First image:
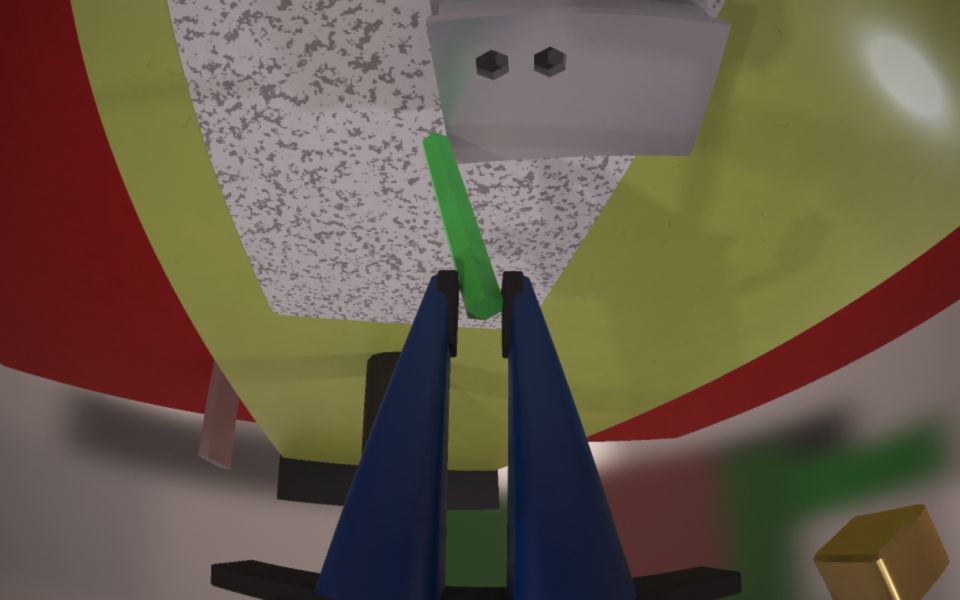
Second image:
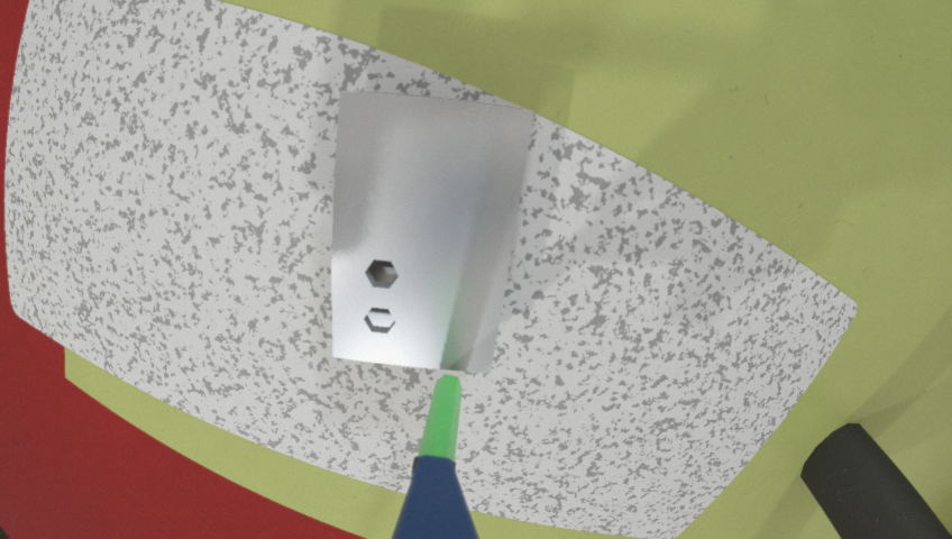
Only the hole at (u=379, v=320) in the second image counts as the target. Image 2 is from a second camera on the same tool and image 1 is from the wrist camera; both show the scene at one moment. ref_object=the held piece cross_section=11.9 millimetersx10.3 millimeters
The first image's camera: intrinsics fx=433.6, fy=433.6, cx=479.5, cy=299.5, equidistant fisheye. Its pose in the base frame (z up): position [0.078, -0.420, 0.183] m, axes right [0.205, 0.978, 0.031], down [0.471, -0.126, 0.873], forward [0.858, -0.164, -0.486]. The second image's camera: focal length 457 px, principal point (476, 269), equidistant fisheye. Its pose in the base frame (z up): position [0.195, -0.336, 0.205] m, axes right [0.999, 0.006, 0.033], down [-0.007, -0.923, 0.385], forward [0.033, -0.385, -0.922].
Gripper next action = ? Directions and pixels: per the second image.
Tilt the held piece's tail end 5.2° right and 12.1° farther from the camera, pivoting on its tip. Roll it 5.2° counterclockwise, as seen from its tail end. Shift the held piece 33.3 mm left and 23.7 mm closer to the camera. Then slide it straight in.
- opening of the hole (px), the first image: (492, 65)
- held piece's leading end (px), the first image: (435, 144)
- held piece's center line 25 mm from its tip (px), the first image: (446, 180)
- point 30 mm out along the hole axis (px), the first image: (497, 111)
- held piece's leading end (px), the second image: (449, 385)
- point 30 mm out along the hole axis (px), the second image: (367, 361)
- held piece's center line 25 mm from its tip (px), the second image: (444, 412)
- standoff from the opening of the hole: 5.5 mm
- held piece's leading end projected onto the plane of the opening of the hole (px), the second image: (449, 378)
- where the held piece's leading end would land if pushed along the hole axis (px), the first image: (435, 135)
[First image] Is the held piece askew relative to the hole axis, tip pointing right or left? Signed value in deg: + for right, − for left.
-11.8
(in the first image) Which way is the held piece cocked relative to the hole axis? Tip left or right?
left
